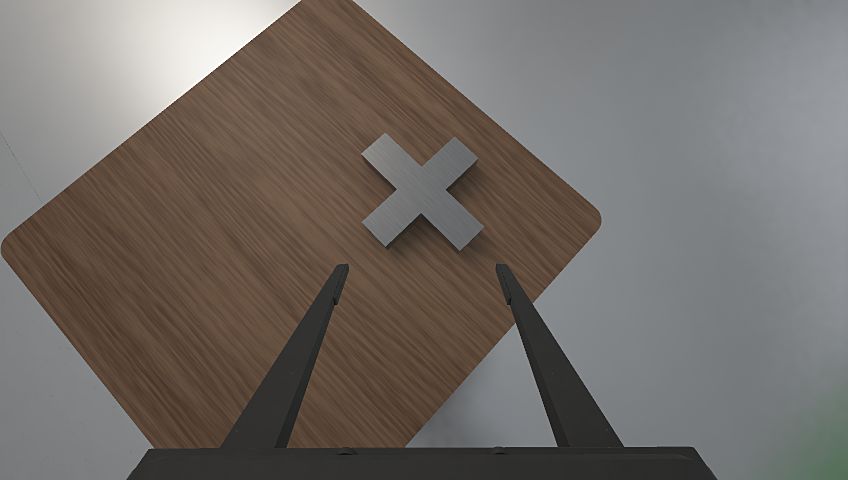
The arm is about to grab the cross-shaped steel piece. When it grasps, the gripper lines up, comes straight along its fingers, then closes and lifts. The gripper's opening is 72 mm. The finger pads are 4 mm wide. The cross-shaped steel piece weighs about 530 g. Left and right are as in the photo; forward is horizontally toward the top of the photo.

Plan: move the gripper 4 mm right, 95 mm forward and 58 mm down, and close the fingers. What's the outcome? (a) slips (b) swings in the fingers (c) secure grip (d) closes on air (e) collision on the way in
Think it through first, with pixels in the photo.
Open fingertips: (377, 144) and (477, 145)
Their height above the table: 31 mm
Way in: clear.
Between the pads: nothing. They close 19 mm short of it.
Answer: d
